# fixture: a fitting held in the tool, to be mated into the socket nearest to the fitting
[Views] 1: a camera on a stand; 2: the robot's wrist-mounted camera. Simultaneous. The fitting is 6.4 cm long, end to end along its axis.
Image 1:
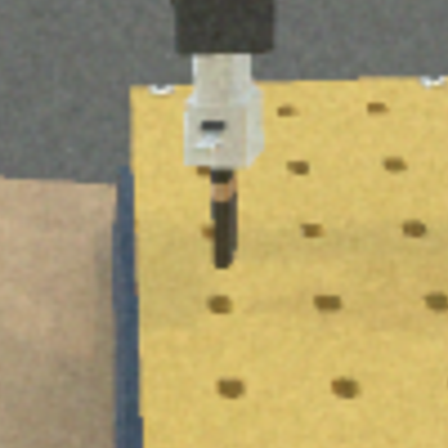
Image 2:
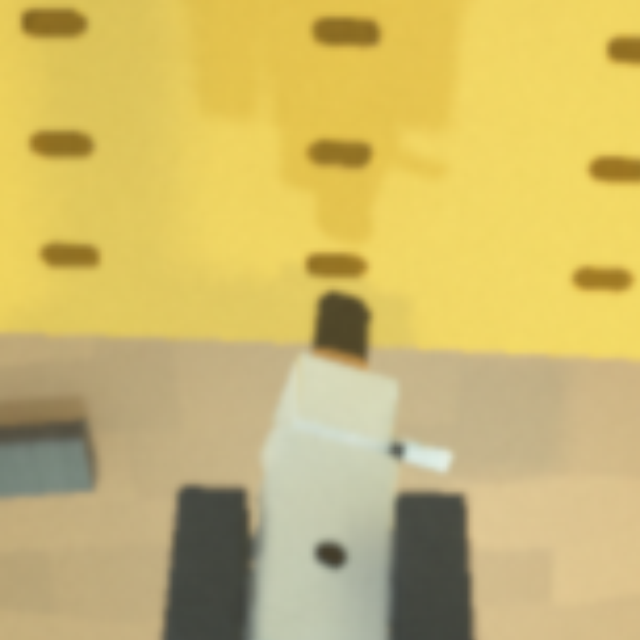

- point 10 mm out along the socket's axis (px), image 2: (332, 321)
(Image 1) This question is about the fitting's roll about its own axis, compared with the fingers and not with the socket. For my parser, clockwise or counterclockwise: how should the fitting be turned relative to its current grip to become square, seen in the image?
counterclockwise
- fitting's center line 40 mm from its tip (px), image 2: (322, 565)
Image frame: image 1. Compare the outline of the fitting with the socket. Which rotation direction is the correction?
Counterclockwise
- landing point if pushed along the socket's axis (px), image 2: (346, 263)
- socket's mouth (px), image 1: (221, 303)
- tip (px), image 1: (224, 264)
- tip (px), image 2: (344, 299)
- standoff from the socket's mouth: 6.8 mm
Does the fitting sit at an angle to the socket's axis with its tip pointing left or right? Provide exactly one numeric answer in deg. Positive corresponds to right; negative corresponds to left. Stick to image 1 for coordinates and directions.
-0.3
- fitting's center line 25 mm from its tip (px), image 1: (223, 101)
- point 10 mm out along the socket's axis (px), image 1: (220, 240)
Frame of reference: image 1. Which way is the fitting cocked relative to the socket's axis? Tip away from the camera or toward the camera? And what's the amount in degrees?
toward, 1.3°
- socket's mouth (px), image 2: (336, 266)
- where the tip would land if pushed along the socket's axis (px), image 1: (225, 306)
